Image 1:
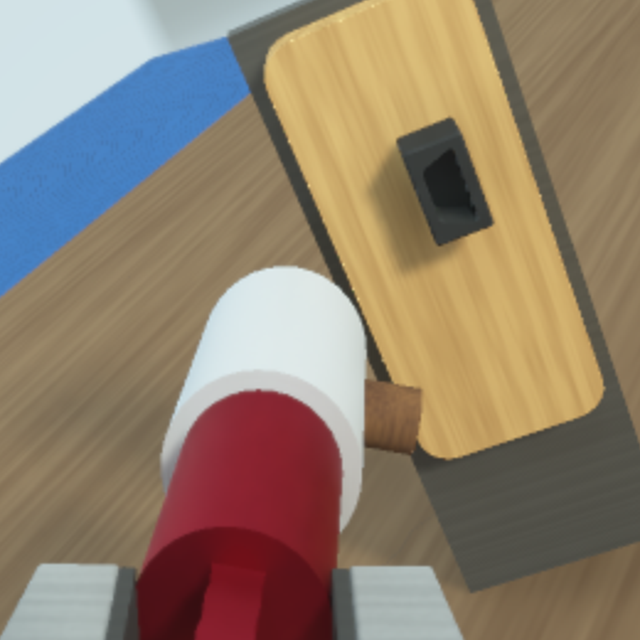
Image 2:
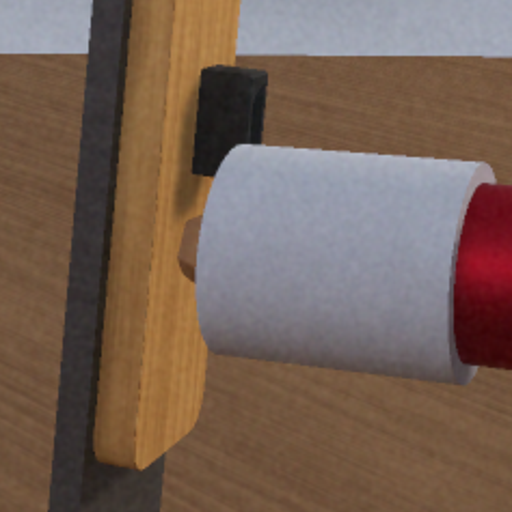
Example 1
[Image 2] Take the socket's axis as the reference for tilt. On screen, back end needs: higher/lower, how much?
Lower, 3°
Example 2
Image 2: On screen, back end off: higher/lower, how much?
Higher, 3°
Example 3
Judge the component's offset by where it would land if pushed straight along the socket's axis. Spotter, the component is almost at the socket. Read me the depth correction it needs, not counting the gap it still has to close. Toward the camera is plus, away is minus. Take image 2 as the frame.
-24.1 mm
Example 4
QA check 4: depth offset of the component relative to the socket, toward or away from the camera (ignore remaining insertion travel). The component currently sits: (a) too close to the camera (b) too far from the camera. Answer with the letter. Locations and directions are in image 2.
a
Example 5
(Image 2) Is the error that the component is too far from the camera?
No
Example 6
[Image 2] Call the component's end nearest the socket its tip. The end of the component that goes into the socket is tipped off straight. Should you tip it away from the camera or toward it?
toward
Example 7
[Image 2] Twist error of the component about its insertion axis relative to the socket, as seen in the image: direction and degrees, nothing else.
clockwise 31°
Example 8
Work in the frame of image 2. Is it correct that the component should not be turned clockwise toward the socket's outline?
Yes
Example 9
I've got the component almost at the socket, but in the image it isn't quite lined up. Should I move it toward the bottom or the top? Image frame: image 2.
top
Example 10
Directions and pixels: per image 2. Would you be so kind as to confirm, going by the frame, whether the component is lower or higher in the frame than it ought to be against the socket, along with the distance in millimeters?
Lower, 15.4 mm
